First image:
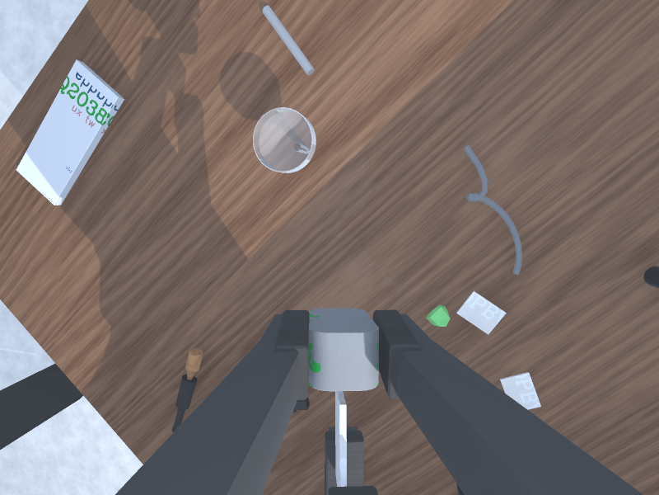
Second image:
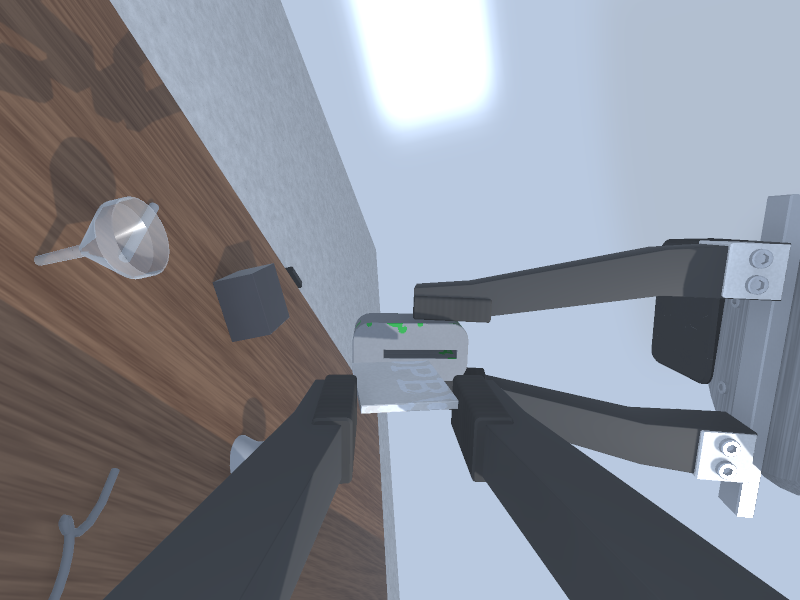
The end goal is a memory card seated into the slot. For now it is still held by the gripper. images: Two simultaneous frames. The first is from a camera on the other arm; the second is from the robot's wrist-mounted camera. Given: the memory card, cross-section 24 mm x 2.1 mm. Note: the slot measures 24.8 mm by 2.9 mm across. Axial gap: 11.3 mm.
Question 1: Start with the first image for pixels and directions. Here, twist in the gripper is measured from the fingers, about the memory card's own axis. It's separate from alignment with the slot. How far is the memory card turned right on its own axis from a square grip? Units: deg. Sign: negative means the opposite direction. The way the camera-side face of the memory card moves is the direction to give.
0
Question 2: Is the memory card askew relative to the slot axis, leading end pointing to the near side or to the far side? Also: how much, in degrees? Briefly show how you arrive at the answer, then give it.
Leading end at (340, 393)
20 mm back along its center line: (340, 454)
If it were straight, that would be at (339, 451)
The difference has a component of 3.7 px to the near side
At about 1.65 px/mm, that's 3.7 / 1.65 = 2.2 mm
Its rear end leans asin(2.2 / 20) = 6° that way, so its leading end points to the far side
Answer: 6° to the far side
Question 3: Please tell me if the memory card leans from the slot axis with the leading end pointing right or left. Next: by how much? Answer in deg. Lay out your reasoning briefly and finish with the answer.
Leading end at (340, 393)
20 mm back along its center line: (340, 454)
If it were straight, that would be at (339, 451)
The difference has a component of 0.7 px right
At about 2.92 px/mm, that's 0.7 / 2.92 = 0.2 mm
Its rear end leans asin(0.2 / 20) = 1° that way, so its leading end points left
Answer: 1° left
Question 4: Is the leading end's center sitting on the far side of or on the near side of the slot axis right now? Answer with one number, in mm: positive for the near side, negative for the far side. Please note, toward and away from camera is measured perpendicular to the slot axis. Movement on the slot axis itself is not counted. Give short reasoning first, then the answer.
The first image: leading end at (340, 393), slot at (342, 371)
The second image: leading end at (390, 364), slot at (420, 354)
Let g be the gap along the axis, d the offset away from the first image's camera, and s the offset to the right in the first image
s ≈ -0.8 mm
In the first image it looks 7.3 mm out along the axis: 0.95 g - 0.32 d = 7.3
In the second image it looks -9.7 mm across the axis (right is positive): -0.96 d - 0.27 s = -9.7
Solving: g = 11.2 mm, d = 10.3 mm
Answer: -10.3
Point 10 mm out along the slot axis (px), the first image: (342, 402)
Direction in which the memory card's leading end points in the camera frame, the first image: [0.00, -0.99, 0.11]
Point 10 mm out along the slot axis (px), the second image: (423, 363)
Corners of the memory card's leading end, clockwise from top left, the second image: (352, 362), (428, 360), (428, 366), (352, 369)
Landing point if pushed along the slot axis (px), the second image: (389, 354)
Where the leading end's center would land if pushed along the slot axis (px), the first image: (340, 360)
